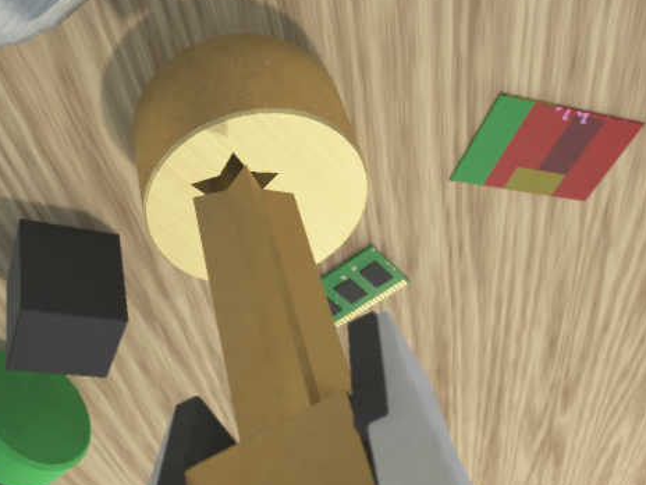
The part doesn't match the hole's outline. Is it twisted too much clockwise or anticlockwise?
clockwise
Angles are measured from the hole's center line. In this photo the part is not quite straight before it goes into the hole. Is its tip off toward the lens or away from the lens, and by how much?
Away from the lens, 3°
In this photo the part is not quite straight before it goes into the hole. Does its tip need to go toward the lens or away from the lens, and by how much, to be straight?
Toward the lens, 3°
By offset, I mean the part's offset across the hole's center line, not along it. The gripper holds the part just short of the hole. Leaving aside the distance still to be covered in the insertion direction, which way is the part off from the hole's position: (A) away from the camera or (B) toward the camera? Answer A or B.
B
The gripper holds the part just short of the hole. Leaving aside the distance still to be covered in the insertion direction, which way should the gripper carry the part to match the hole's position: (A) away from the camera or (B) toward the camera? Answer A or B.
A
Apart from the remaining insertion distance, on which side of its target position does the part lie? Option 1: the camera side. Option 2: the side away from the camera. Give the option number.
1
